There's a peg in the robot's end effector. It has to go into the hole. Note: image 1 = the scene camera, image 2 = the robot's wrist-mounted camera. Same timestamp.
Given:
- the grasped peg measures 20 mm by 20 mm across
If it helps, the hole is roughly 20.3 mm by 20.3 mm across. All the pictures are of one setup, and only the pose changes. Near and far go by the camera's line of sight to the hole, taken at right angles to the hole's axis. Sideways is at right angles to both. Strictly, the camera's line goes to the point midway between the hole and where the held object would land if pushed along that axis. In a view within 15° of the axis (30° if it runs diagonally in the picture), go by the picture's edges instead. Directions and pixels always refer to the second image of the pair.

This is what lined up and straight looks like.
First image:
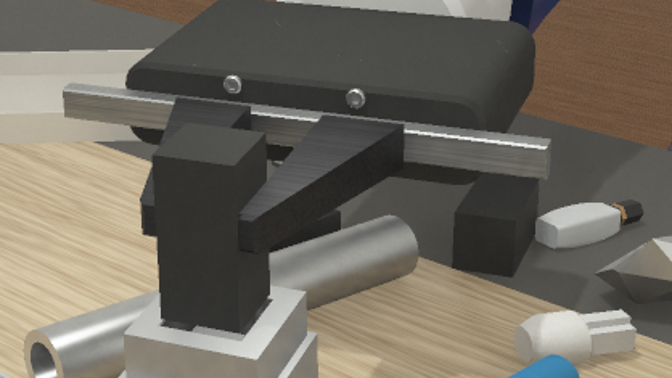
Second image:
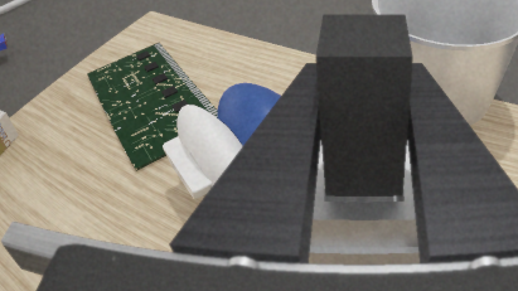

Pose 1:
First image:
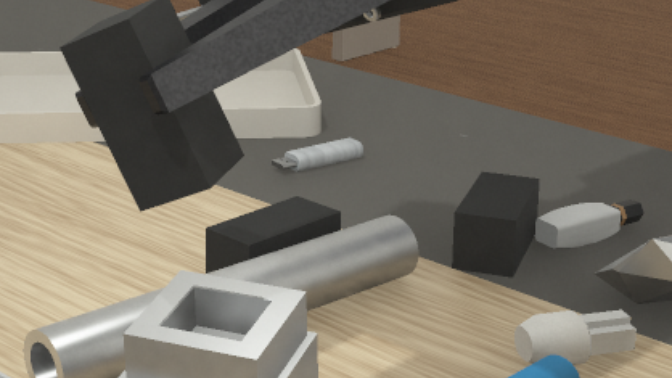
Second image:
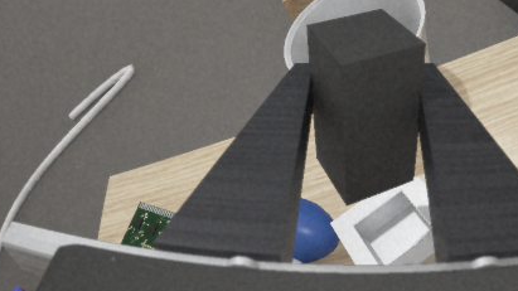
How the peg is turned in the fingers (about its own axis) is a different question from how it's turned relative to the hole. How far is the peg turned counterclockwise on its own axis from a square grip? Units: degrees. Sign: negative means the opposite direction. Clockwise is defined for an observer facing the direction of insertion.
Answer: 27
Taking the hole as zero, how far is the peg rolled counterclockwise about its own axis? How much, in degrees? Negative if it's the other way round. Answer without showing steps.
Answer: 0
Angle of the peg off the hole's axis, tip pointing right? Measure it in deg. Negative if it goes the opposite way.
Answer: -25
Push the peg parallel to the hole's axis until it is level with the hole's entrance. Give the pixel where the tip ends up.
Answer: [403, 219]
